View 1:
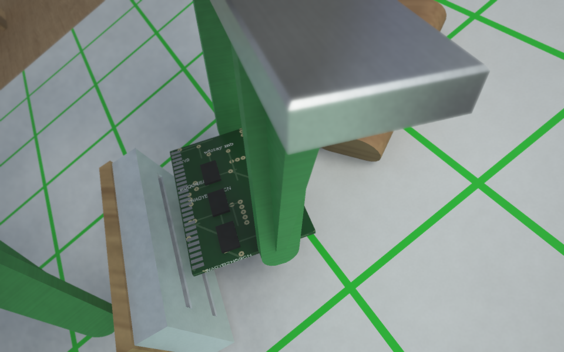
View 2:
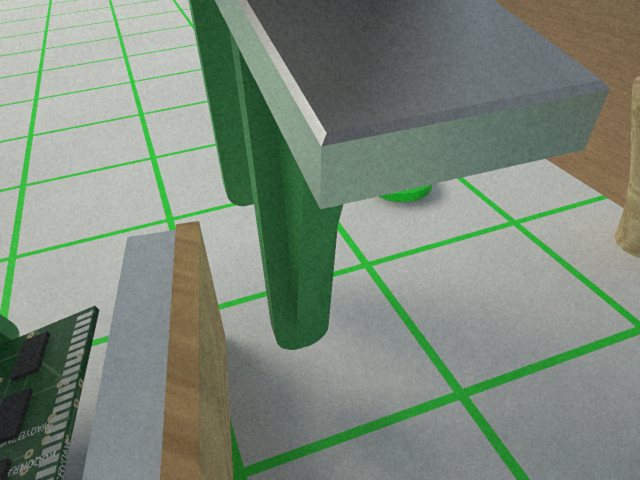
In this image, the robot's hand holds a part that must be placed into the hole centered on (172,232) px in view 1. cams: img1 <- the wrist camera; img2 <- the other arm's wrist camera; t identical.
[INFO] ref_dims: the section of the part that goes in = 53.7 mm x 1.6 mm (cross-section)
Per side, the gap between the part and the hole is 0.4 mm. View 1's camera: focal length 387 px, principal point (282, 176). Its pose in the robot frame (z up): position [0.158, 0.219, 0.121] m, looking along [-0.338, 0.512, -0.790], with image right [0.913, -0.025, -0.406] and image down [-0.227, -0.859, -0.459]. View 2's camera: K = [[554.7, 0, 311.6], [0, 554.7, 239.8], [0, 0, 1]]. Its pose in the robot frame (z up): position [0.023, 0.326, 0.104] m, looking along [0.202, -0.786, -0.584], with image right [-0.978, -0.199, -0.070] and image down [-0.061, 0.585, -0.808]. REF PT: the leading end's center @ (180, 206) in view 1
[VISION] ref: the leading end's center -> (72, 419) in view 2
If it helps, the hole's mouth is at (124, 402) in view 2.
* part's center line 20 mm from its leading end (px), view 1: (236, 187)
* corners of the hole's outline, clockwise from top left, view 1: (157, 173), (161, 176), (191, 307), (186, 305)
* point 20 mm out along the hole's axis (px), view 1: (221, 202)
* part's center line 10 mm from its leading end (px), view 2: (22, 439)
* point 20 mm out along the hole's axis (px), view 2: (10, 422)
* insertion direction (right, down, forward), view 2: [0.98, -0.15, 0.09]
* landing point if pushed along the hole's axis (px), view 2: (115, 412)
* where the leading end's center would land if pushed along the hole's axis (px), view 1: (163, 216)
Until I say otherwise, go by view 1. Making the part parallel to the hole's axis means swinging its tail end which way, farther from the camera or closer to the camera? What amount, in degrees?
closer, 13°
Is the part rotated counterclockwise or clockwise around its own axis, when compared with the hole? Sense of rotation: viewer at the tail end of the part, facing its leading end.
clockwise
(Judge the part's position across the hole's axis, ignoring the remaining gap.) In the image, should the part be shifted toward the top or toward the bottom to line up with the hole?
Toward the bottom
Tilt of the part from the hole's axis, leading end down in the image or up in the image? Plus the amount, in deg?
up, 13°
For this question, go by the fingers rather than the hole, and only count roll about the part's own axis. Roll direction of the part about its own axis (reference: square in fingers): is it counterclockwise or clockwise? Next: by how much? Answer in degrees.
counterclockwise, 2°
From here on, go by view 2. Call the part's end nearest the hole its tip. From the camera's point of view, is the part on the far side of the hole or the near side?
The near side
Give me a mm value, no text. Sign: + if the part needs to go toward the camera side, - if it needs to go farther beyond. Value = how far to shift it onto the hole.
-6.1
